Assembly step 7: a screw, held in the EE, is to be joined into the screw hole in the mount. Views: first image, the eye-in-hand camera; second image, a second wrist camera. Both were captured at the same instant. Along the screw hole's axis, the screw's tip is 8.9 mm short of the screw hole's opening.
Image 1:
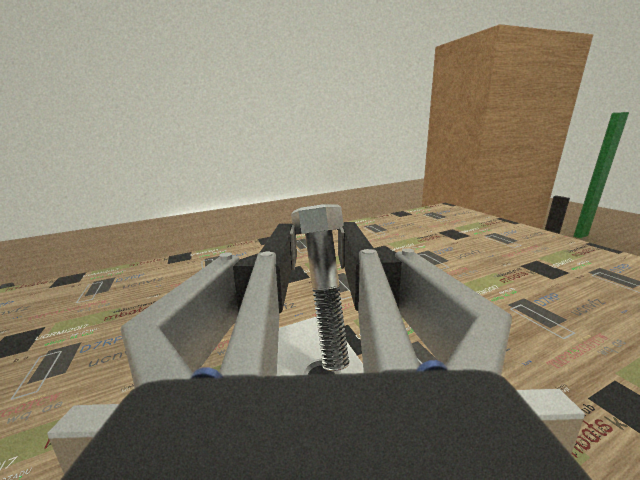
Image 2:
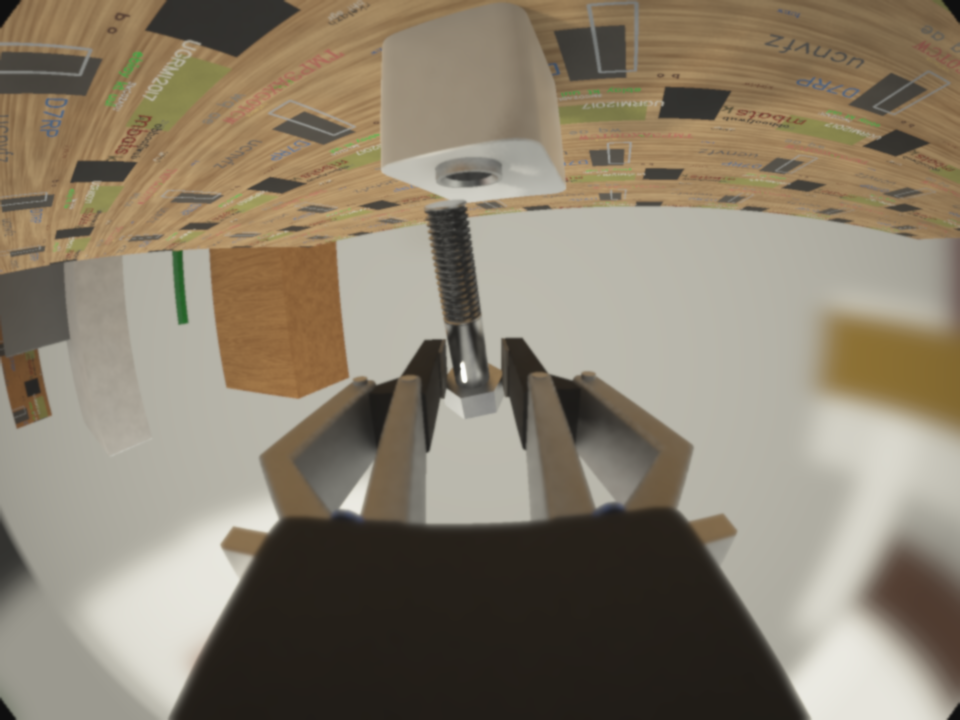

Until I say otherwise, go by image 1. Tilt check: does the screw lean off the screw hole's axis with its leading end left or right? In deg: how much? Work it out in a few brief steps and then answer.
Leading end at (336, 364)
50 mm back along its center line: (324, 278)
If it were straight, that would be at (332, 289)
The difference has a component of 6.7 px left
At about 1.88 px/mm, that's 6.7 / 1.88 = 3.6 mm
Its tail end leans asin(3.6 / 50) = 4° that way, so its leading end points right
Answer: 4 degrees right

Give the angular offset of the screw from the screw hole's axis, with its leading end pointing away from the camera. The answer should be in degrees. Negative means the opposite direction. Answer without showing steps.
-21

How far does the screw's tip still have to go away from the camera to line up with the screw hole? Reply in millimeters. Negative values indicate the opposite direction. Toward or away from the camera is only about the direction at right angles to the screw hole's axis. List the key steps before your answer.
Image 1: leading end at (336, 364), screw hole at (321, 374)
Image 2: leading end at (445, 203), screw hole at (469, 179)
Let g be the gap along the axis, d the offset away from image 1's camera, and s the offset to the right in image 1
s ≈ 9.0 mm
In image 1 it looks 4.0 mm out along the axis: 0.67 g + 0.74 d - 0.03 s = 4.0
In image 2 it looks 7.9 mm out along the axis: 0.96 g + 0.27 d = 7.9
Solving: g = 8.9 mm, d = -2.3 mm
Answer: 2.3

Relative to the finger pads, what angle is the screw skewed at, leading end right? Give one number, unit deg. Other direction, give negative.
6
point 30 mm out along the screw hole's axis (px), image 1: (318, 333)
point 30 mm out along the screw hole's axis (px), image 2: (473, 260)
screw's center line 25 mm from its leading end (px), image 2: (454, 268)
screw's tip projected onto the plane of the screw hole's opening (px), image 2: (443, 179)
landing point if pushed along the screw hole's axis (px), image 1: (336, 376)
